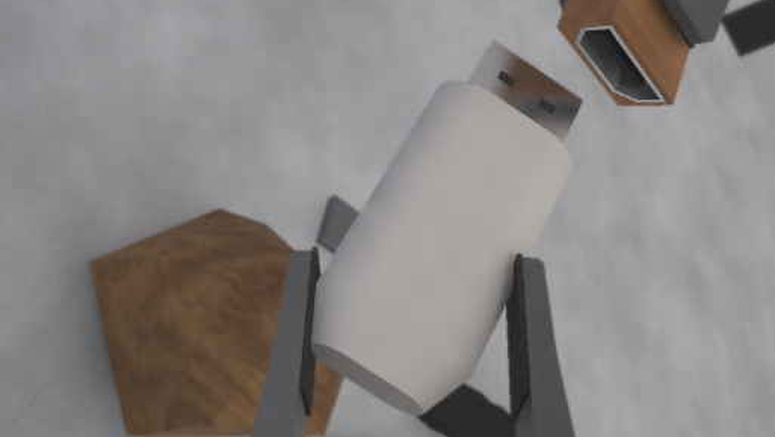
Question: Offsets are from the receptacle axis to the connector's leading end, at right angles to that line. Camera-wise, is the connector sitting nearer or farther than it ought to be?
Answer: farther

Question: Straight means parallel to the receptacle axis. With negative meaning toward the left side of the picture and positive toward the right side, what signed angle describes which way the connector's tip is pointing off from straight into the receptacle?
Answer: +6°

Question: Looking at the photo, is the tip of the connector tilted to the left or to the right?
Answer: To the right.

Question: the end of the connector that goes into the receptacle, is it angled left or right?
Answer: right

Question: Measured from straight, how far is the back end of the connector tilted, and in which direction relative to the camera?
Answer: 8°, toward the camera

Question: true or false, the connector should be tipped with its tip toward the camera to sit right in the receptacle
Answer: true

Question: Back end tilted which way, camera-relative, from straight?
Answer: Toward the camera.

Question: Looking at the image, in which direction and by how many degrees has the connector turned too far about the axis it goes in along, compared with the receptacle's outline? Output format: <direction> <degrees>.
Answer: counterclockwise 35

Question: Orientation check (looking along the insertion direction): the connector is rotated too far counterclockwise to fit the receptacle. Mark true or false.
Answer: True

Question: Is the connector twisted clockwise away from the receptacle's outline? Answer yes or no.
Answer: No

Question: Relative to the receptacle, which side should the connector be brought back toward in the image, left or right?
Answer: Right

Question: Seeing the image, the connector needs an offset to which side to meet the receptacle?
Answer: The right

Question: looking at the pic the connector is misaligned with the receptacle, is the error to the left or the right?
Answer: to the left
